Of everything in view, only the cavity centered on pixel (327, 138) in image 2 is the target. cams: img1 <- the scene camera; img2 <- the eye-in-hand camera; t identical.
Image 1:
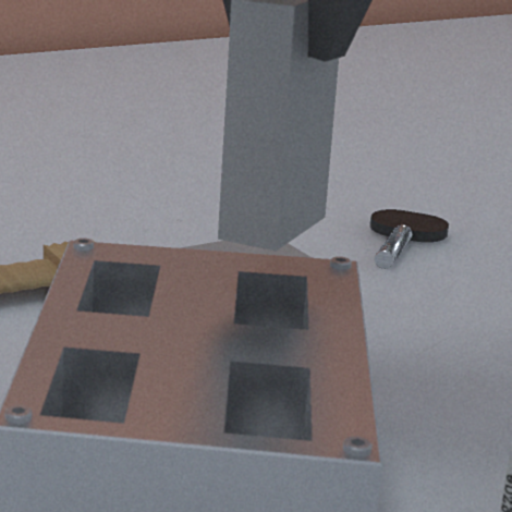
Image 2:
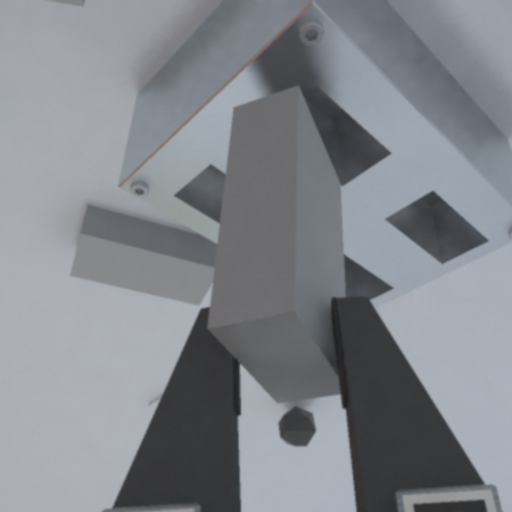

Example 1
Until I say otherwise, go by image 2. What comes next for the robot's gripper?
Twist the grasped block 23 deg counterclockwise, as seen from its rear end. Shift the grasped block 11.1 mm right and 11.1 mm to the far side. Then slide it straight in.
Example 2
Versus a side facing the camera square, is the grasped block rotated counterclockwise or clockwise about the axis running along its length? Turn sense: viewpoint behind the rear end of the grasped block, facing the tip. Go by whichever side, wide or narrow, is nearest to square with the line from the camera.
Counterclockwise
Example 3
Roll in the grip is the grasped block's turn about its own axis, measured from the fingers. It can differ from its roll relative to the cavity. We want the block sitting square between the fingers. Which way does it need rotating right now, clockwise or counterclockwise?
It needs rotating clockwise, by 19°.
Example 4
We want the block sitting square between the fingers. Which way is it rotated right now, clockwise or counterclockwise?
Right now it's rotated counterclockwise, by 19°.
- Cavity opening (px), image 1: (271, 299)
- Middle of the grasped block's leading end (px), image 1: (272, 228)
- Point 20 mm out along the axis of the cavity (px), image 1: (277, 234)
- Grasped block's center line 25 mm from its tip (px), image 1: (278, 146)
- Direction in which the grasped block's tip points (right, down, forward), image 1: [0.00, 0.93, 0.36]
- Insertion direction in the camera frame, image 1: [-0.01, 0.92, 0.39]
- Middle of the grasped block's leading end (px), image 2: (290, 148)
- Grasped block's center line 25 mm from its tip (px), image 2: (288, 213)
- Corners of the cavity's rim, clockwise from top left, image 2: (259, 122), (310, 79), (392, 153), (342, 186)
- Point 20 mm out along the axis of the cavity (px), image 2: (331, 184)
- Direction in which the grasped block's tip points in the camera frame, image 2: [0.04, -0.82, 0.57]
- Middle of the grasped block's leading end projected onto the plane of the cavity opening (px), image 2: (289, 111)
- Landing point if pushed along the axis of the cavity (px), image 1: (268, 278)
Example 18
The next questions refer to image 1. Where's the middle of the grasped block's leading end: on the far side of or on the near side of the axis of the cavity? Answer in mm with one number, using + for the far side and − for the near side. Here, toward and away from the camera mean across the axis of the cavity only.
15.6
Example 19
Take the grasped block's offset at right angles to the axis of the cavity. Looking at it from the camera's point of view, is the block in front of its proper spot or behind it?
behind
